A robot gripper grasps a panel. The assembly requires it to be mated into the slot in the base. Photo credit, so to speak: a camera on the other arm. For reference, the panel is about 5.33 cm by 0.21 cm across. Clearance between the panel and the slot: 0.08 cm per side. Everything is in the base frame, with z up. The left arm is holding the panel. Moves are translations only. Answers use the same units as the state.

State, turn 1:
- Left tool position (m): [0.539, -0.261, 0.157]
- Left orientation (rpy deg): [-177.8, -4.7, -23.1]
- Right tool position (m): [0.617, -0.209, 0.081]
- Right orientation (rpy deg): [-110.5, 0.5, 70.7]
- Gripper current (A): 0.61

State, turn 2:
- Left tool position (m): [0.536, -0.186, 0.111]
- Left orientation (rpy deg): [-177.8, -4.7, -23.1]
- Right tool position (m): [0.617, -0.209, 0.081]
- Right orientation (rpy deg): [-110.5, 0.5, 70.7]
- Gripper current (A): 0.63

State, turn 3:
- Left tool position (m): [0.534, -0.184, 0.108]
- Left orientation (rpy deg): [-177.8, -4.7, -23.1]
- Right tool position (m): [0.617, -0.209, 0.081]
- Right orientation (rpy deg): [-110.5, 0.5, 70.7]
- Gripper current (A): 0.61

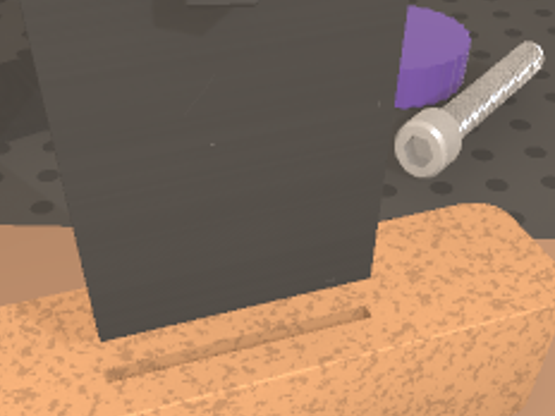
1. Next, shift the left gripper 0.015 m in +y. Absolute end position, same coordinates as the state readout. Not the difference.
[0.534, -0.169, 0.108]
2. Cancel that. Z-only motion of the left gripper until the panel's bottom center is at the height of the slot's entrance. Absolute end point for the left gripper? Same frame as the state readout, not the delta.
[0.534, -0.184, 0.099]
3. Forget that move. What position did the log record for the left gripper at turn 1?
[0.539, -0.261, 0.157]
